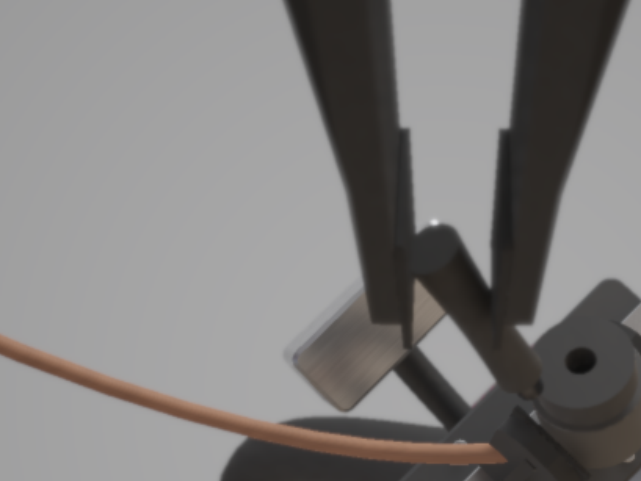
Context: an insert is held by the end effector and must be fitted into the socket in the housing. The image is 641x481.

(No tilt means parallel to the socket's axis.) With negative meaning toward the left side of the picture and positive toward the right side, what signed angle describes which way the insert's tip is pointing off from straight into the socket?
+8°

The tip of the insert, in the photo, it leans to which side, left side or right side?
right

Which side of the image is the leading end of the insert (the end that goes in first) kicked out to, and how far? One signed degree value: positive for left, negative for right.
-8°

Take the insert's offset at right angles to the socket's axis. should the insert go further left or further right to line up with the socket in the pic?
further right

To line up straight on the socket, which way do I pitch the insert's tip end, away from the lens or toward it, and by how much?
Away from the lens, 3°

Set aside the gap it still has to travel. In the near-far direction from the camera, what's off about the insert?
It's too near the camera.

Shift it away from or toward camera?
Away

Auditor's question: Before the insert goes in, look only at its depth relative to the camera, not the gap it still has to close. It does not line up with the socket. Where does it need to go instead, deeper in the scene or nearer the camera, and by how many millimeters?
Deeper in the scene, 3.7 mm
